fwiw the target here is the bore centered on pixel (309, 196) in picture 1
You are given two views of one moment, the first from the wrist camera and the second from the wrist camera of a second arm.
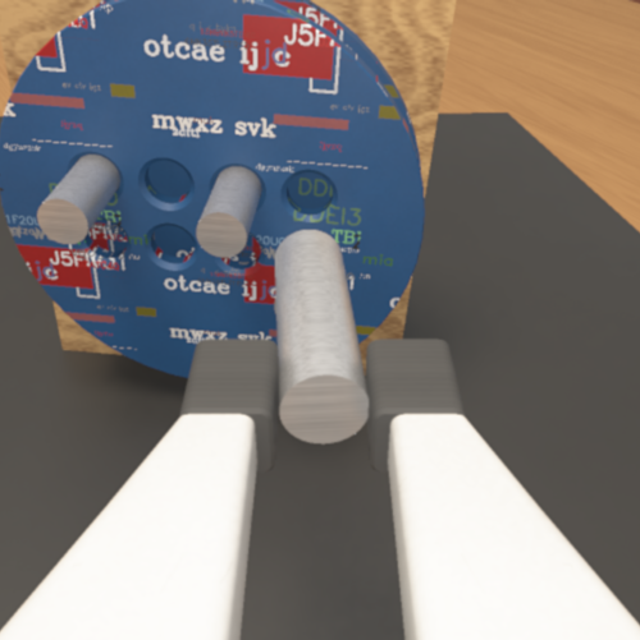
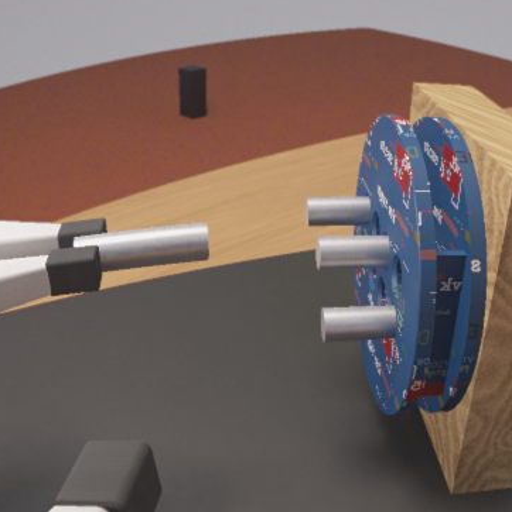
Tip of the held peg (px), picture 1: (308, 259)
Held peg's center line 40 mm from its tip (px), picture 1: (324, 408)
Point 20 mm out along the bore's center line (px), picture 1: (302, 233)
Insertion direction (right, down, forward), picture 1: [0.06, -0.60, 0.80]
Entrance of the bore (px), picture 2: (396, 276)
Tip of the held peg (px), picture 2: (206, 241)
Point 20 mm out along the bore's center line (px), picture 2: (337, 277)
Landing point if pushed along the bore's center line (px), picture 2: (404, 234)
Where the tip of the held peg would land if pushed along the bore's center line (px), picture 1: (328, 131)
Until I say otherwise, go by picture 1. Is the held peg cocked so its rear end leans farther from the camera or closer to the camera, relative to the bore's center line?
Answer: Closer
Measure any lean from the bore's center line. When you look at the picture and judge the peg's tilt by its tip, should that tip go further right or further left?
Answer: The tip should go further right.
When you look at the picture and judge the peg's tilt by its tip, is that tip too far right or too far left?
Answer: The tip is too far left.
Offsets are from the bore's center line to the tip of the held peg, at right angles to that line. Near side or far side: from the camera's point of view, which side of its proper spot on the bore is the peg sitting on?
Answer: Near side
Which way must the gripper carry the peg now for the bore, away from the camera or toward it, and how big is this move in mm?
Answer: Away from the camera, 17.9 mm.
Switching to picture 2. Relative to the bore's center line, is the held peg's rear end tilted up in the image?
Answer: No
